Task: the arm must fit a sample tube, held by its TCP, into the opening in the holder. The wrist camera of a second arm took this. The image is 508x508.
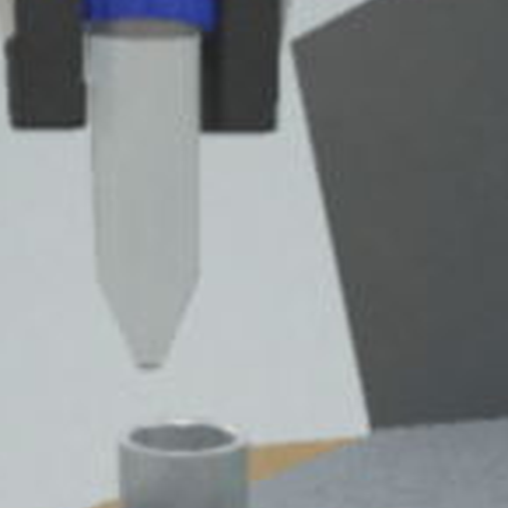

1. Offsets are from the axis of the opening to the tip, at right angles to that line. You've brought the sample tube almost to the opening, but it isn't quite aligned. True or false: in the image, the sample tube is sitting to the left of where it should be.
True
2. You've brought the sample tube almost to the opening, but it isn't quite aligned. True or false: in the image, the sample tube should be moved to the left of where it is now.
False
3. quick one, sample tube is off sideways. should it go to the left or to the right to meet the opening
to the right
